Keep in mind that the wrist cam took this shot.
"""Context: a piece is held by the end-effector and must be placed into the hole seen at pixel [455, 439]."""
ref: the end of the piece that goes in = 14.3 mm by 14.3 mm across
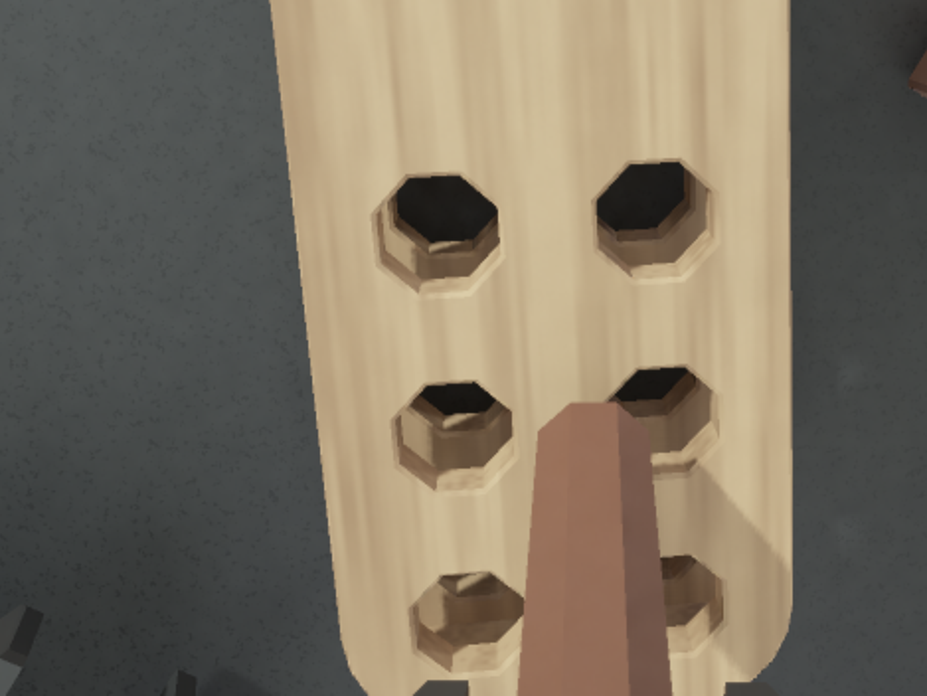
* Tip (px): (593, 451)
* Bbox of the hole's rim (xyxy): [395, 384, 513, 493]
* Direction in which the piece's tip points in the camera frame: [-0.01, -0.36, 0.93]
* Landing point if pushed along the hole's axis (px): (589, 427)
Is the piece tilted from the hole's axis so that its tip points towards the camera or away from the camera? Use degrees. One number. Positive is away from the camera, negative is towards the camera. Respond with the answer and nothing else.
-7
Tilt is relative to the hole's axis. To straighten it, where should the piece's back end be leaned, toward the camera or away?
It should be leaned toward the camera.
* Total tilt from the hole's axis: 8°
